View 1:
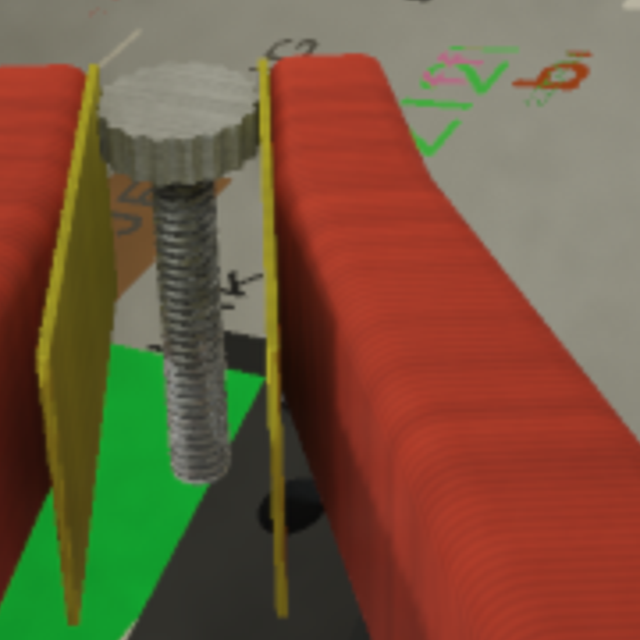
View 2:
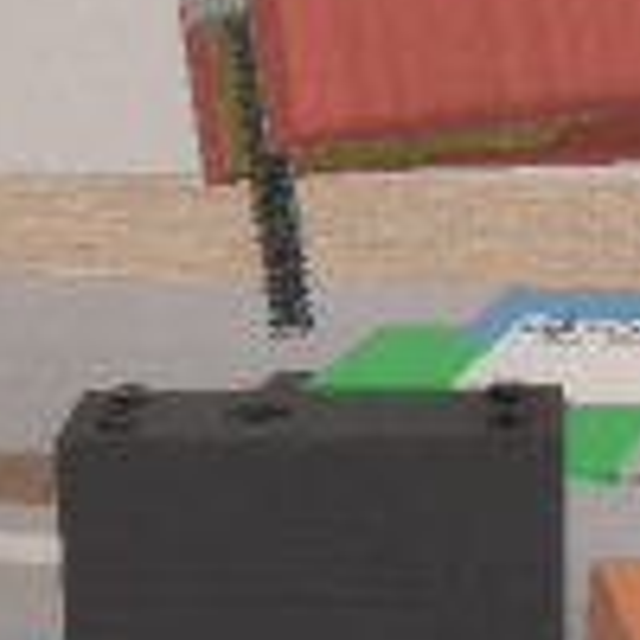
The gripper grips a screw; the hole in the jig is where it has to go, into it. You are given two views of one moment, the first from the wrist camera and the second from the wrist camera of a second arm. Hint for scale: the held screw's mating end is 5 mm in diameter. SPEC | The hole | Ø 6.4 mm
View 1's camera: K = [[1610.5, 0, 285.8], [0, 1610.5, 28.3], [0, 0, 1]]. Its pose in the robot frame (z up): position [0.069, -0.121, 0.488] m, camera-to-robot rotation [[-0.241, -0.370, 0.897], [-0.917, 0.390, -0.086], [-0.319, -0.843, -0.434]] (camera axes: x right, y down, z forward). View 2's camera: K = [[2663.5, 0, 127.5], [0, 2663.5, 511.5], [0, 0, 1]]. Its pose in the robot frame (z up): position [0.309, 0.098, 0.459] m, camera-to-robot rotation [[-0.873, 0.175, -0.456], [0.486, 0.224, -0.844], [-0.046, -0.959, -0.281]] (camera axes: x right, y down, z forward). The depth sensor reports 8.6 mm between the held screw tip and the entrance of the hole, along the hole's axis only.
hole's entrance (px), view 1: (293, 506)
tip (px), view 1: (200, 466)
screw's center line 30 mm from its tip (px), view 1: (180, 149)
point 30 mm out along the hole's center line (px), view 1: (170, 228)
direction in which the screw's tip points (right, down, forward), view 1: [0.03, 0.90, 0.44]
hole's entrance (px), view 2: (258, 413)
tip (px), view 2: (293, 335)
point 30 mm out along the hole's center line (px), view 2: (247, 106)
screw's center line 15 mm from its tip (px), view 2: (272, 179)
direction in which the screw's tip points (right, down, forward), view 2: [0.14, 0.99, 0.00]
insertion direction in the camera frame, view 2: [0.05, 0.96, 0.28]
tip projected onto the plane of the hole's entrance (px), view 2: (296, 422)
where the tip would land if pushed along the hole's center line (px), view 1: (235, 540)

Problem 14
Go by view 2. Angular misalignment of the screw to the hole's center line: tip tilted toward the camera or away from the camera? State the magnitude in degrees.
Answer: toward, 16 degrees

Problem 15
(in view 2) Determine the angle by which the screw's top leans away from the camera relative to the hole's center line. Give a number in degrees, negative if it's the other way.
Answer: 16

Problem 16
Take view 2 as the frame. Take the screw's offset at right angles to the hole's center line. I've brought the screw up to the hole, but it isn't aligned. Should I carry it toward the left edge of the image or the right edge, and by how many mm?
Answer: The left edge, 4 mm

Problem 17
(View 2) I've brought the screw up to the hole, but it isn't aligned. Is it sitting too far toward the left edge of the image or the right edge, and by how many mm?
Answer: The right edge, 4 mm

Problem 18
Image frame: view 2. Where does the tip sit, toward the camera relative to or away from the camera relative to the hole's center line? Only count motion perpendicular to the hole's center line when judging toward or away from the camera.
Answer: toward

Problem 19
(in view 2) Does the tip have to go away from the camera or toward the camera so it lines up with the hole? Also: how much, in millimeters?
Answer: away, 4 mm

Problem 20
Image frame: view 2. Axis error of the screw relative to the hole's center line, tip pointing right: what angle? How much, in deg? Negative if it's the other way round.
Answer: 6

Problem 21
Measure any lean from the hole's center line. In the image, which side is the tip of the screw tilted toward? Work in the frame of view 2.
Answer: Right

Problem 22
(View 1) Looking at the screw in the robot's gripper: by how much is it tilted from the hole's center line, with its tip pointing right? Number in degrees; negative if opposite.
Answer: -17

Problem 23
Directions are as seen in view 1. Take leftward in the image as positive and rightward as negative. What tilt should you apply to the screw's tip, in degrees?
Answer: -17°
